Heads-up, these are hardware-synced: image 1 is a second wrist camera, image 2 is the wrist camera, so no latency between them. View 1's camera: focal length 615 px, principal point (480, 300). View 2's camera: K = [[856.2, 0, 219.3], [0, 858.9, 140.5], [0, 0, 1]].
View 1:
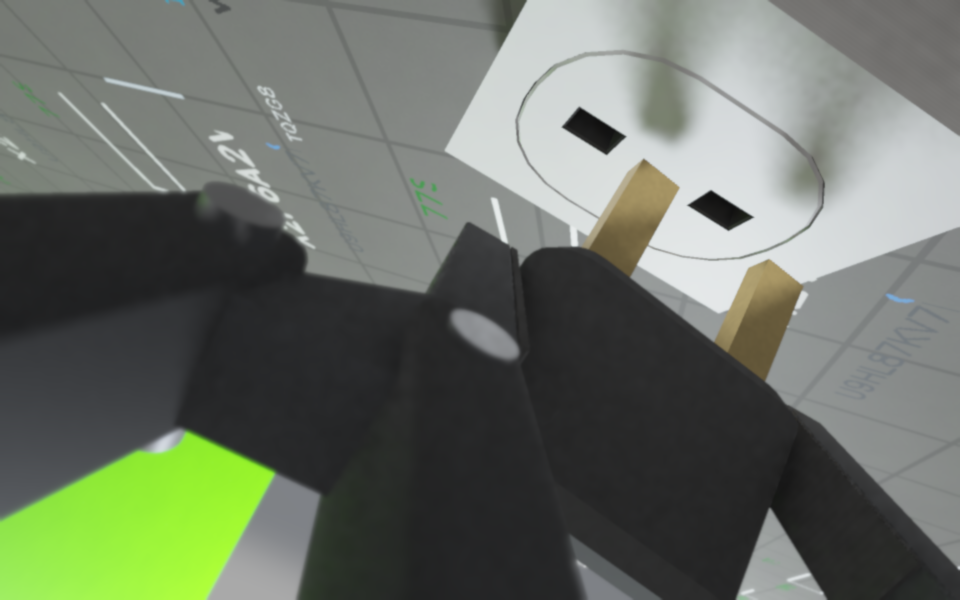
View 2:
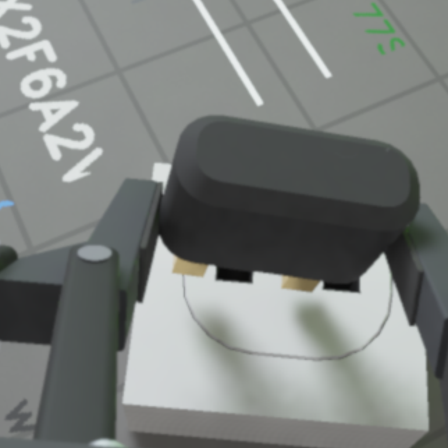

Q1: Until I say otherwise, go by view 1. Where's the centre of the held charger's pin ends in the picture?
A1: (716, 226)
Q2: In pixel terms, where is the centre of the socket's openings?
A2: (657, 172)
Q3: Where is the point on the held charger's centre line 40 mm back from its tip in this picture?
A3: (587, 483)
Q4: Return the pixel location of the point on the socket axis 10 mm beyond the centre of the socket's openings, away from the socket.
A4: (637, 228)
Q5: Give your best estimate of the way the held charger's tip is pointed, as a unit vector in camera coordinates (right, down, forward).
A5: [0.51, -0.76, 0.40]
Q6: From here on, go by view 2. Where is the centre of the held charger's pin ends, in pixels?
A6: (242, 274)
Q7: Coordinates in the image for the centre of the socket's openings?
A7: (288, 274)
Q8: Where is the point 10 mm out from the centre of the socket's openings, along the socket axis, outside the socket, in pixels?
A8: (293, 255)
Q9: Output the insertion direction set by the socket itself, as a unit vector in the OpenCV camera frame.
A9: [-0.04, 0.51, 0.86]
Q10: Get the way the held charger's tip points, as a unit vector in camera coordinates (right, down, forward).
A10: [-0.18, 0.49, 0.85]
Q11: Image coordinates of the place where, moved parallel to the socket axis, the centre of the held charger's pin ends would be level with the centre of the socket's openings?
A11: (241, 283)
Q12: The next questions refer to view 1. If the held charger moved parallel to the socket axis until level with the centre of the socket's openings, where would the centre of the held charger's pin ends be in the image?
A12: (725, 197)
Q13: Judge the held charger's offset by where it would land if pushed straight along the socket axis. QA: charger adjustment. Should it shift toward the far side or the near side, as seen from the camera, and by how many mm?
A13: Near side, 1.6 mm
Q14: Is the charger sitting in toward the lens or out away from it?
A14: out
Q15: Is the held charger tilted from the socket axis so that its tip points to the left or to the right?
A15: right
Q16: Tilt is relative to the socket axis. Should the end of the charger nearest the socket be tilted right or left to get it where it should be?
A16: left
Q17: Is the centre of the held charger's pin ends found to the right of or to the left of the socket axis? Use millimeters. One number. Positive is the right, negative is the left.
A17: 9.8
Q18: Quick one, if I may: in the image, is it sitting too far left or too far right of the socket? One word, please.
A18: right
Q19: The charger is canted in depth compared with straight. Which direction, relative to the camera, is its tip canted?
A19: Away from the camera
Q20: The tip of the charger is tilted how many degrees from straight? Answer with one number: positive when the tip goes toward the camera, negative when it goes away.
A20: -4°
